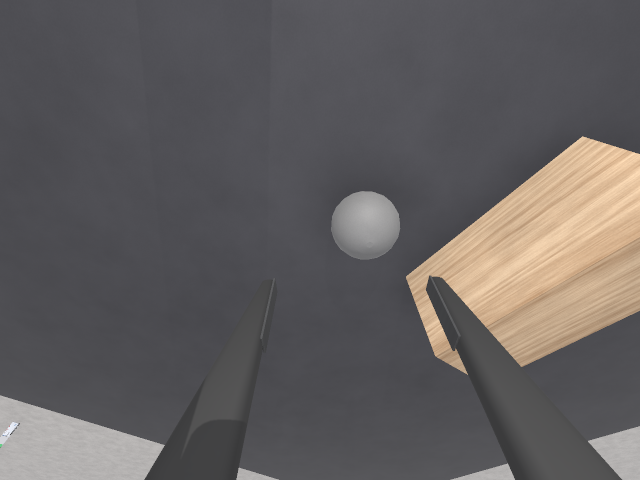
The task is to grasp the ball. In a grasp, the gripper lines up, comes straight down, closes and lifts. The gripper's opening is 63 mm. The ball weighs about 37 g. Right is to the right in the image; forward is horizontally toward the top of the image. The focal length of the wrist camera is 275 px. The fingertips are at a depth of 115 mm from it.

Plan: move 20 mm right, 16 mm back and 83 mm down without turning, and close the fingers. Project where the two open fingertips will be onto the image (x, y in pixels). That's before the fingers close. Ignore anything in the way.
(322, 220) and (412, 218)

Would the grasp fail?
No

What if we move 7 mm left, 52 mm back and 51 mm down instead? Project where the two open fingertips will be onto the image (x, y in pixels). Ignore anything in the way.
(283, 289) and (376, 287)

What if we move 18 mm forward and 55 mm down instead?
(287, 192) and (402, 189)

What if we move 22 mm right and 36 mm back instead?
(328, 339) and (456, 338)

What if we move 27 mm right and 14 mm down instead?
(338, 264) and (477, 262)

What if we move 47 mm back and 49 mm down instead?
(293, 286) and (388, 285)

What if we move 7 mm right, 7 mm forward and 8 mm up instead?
(291, 286) and (458, 283)

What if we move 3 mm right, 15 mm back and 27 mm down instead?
(291, 270) and (410, 268)

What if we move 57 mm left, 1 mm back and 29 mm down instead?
(172, 247) and (295, 244)
